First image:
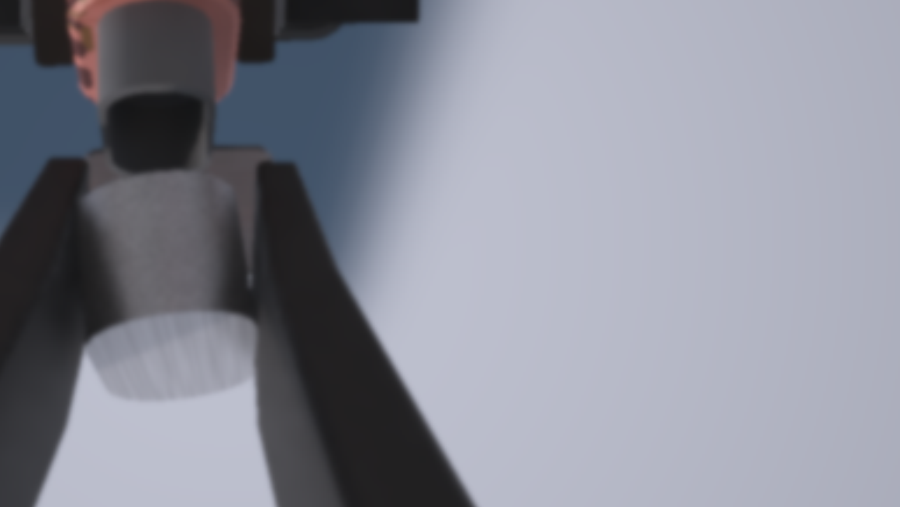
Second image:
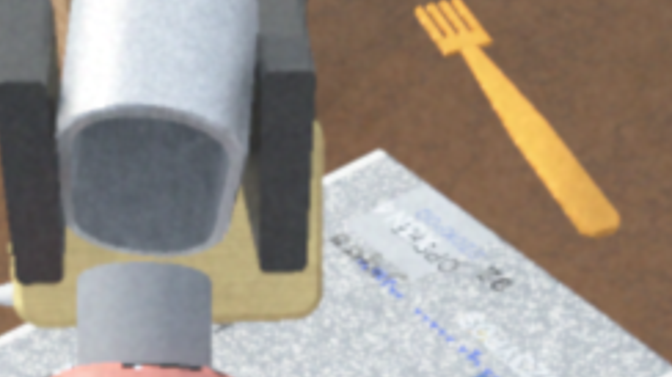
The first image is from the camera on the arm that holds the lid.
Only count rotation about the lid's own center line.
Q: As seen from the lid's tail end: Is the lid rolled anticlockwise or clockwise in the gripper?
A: Anticlockwise

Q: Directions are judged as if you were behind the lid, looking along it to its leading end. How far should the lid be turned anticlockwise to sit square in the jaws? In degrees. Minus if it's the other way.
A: -4
